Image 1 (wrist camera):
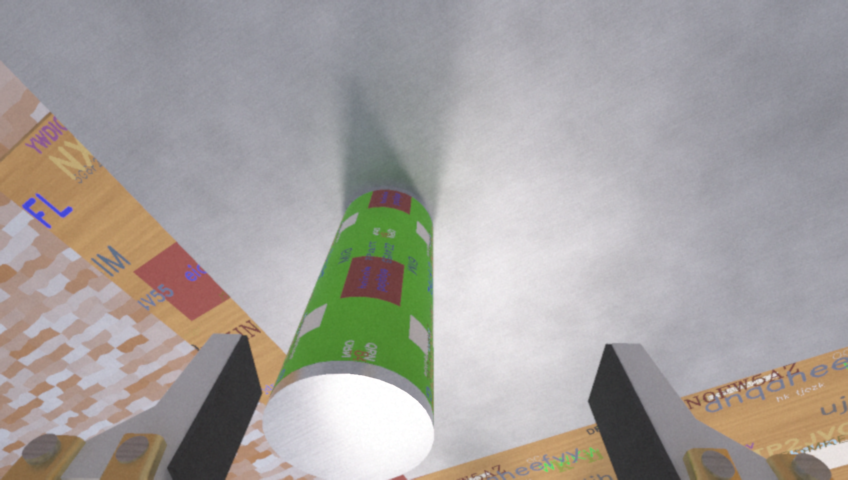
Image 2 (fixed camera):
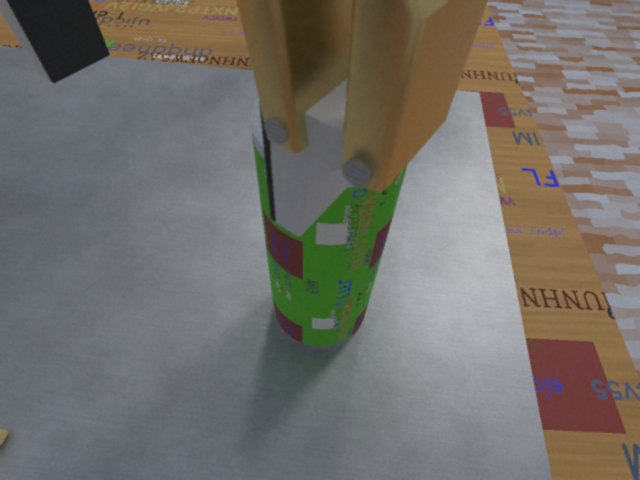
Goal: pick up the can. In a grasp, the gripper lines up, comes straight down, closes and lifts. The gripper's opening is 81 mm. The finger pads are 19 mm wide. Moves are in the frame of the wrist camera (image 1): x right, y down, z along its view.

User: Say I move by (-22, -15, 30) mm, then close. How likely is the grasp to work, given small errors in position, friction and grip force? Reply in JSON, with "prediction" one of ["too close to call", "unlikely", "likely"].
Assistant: {"prediction": "unlikely"}

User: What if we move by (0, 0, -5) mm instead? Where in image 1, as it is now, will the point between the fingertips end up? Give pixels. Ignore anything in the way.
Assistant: (425, 375)

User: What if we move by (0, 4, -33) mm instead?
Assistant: (425, 459)

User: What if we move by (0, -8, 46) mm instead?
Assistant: (424, 305)

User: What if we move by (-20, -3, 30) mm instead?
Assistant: (360, 328)

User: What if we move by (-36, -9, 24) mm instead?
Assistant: (304, 313)

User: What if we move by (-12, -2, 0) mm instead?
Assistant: (375, 358)

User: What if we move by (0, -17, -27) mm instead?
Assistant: (425, 321)
